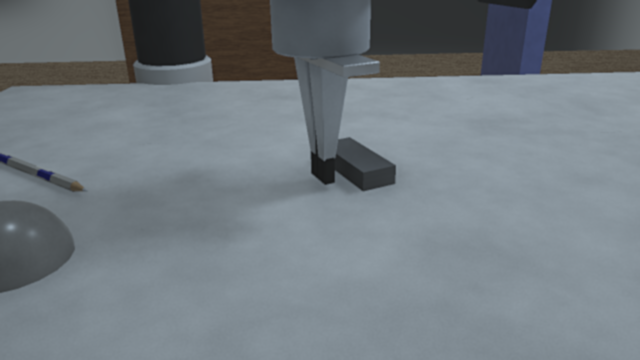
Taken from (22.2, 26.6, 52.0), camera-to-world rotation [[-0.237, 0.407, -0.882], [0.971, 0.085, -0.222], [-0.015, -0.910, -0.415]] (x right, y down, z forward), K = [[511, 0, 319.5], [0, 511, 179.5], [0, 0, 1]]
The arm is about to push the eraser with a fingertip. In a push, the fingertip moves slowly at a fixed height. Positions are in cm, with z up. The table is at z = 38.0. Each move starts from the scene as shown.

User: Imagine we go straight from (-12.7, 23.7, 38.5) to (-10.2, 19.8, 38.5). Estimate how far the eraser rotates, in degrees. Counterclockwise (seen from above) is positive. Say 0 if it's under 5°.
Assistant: 28

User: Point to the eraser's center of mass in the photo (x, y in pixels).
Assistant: (355, 162)

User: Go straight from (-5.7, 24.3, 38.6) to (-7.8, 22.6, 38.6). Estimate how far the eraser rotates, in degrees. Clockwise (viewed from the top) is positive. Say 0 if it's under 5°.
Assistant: 0

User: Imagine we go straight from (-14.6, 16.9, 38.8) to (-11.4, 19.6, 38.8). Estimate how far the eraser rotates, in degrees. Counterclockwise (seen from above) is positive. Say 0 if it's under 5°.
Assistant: 0

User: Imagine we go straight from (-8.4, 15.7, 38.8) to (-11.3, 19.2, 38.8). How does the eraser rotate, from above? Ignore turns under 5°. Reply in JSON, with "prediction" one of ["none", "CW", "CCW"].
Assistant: {"prediction": "CW"}

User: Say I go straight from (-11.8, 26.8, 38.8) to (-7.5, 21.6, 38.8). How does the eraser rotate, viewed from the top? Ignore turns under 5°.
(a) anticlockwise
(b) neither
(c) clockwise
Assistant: c

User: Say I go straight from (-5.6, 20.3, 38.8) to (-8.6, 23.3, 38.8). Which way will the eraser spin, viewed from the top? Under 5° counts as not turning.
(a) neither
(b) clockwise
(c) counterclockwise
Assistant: c

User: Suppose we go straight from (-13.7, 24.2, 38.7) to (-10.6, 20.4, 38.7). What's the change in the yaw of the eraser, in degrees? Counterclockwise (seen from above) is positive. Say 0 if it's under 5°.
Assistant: 17

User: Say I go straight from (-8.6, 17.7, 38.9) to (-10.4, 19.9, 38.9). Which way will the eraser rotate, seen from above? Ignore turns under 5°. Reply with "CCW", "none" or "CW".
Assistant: CW
